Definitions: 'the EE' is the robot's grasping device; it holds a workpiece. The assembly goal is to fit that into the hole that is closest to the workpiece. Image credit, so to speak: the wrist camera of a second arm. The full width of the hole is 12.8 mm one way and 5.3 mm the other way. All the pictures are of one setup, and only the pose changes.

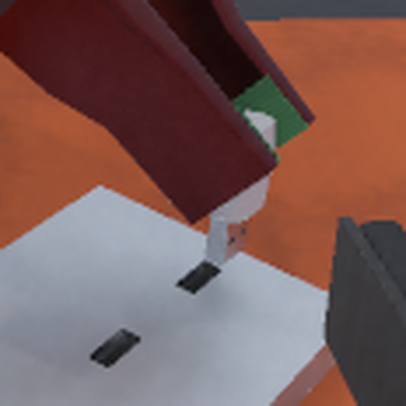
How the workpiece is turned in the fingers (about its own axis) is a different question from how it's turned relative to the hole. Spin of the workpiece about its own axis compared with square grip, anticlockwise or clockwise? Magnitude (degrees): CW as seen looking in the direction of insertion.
6° clockwise

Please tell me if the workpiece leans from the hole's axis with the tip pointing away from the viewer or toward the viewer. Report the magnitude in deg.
5° toward

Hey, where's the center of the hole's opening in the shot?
(199, 277)

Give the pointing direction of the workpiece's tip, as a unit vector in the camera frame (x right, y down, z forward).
[-0.06, 0.84, 0.54]

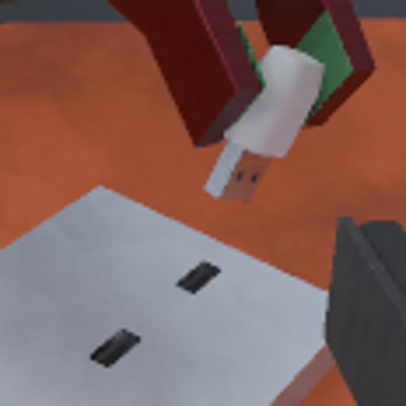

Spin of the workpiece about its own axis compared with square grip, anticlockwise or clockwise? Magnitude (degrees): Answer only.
17° anticlockwise

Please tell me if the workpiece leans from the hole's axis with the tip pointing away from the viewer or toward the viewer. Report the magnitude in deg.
15° toward

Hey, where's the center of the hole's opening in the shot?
(199, 277)

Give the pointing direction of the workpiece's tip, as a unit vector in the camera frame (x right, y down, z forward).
[-0.38, 0.83, 0.42]

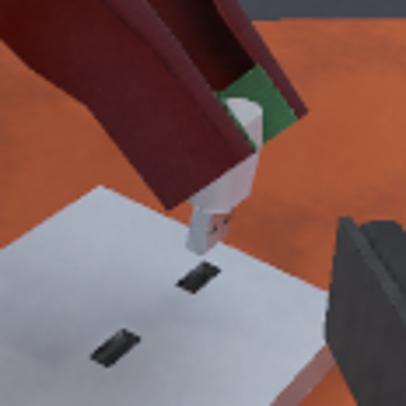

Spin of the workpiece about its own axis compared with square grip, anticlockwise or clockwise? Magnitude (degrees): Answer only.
0°

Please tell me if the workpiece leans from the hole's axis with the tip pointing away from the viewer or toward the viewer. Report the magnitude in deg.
0°

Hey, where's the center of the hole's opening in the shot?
(199, 277)

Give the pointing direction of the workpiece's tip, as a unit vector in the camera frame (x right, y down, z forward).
[-0.08, 0.78, 0.62]

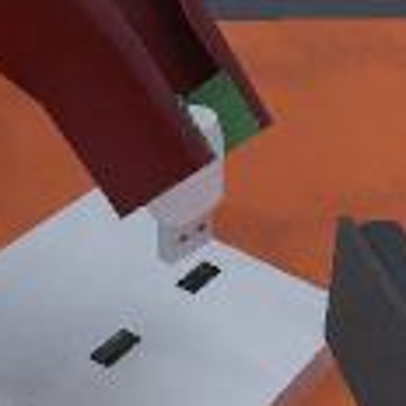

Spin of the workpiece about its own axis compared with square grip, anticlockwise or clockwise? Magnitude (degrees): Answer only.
14° clockwise

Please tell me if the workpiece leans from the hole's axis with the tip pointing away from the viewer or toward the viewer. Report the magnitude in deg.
6° away

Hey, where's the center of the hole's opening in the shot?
(199, 277)

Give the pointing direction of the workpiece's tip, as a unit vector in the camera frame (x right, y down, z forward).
[0.08, 0.74, 0.67]

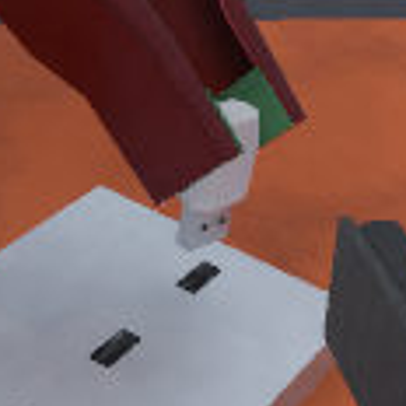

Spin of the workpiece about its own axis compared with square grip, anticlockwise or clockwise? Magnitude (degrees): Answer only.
8° clockwise

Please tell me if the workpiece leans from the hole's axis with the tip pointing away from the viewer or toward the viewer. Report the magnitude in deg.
0°

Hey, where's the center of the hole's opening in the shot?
(199, 277)

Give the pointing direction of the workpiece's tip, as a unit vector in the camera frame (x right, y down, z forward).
[-0.09, 0.78, 0.62]

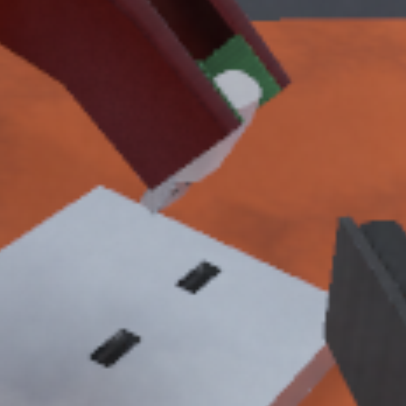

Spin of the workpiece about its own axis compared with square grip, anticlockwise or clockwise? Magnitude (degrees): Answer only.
5° clockwise

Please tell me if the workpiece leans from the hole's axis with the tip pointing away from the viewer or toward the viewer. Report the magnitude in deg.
8° away

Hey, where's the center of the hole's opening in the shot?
(199, 277)

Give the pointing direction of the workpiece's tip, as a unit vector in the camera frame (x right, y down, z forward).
[-0.36, 0.59, 0.73]
